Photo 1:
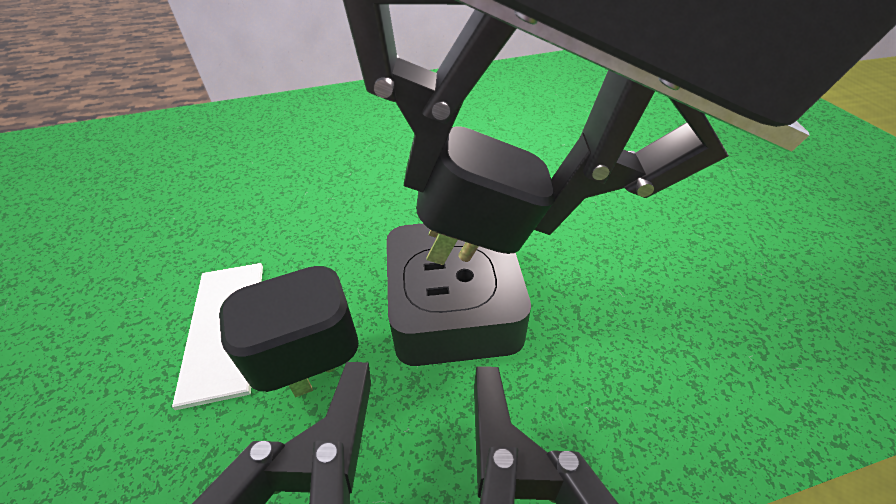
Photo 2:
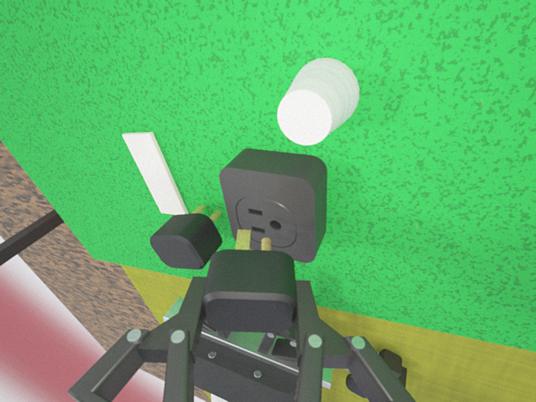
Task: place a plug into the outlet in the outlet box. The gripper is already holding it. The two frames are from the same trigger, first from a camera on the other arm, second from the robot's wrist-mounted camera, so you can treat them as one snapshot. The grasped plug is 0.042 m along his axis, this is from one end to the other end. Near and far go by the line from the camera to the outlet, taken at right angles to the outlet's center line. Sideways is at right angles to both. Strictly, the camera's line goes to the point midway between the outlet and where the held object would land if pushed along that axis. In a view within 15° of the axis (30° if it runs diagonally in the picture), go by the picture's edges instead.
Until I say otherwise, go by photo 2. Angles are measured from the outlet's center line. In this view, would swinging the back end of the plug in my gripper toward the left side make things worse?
No
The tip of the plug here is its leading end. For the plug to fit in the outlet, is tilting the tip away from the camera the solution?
No
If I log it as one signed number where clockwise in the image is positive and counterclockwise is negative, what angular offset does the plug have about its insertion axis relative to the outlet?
8.4°
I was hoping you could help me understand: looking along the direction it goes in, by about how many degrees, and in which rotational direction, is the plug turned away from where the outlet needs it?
8.4° clockwise
